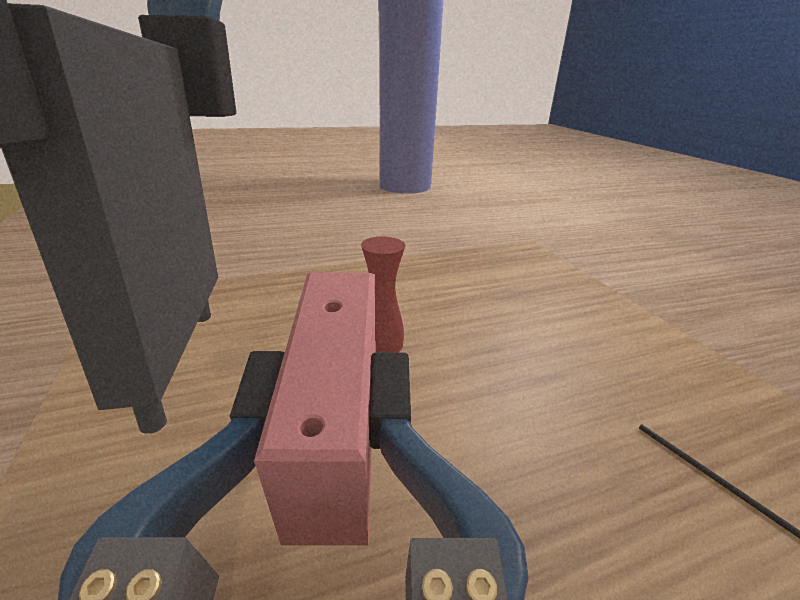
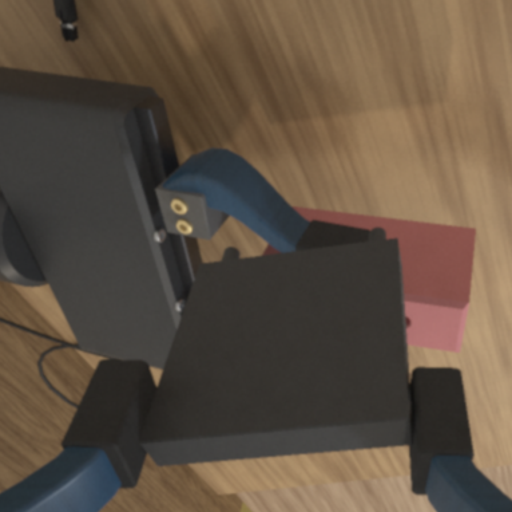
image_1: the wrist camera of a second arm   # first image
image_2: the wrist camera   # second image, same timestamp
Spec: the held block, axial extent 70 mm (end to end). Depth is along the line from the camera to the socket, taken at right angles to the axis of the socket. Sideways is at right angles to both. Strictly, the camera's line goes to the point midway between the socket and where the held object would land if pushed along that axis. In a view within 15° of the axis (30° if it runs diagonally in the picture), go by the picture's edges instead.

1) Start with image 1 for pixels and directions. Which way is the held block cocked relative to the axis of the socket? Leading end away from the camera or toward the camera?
toward

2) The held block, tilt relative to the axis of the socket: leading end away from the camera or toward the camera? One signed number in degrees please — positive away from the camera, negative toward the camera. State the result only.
-10

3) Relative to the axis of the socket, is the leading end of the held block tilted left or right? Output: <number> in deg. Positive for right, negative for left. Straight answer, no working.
-4

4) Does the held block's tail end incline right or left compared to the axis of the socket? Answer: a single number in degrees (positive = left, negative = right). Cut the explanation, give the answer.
-4

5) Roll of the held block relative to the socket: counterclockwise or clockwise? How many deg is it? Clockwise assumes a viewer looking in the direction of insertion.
10 degrees counterclockwise

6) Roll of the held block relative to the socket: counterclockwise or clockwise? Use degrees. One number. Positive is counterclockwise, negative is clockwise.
10

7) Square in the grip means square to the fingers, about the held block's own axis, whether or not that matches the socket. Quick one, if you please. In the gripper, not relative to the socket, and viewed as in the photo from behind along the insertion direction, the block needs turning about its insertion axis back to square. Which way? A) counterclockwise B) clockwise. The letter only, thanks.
B

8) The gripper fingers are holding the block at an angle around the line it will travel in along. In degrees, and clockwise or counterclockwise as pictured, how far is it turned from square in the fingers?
11 degrees, counterclockwise
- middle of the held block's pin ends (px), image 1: [182, 362]
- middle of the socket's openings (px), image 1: [323, 356]
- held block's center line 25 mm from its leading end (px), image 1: [160, 269]
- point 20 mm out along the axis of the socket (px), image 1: [317, 298]
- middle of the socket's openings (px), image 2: [338, 312]
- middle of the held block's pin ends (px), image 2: [303, 242]
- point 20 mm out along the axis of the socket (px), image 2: [324, 355]
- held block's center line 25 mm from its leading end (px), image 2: [296, 299]
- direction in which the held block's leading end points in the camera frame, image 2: [0.01, -0.68, 0.73]
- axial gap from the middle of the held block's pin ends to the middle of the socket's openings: 6.0 mm
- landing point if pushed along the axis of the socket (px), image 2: [309, 230]
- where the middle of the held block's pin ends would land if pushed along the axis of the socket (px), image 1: [189, 379]
